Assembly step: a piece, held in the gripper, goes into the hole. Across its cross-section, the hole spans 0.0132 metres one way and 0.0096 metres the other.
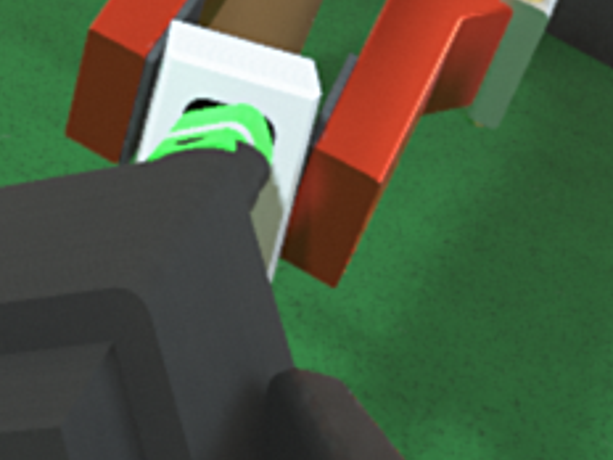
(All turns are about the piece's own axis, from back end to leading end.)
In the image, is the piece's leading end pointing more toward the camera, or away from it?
away
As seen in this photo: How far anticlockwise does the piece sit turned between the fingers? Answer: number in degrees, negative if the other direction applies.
+32
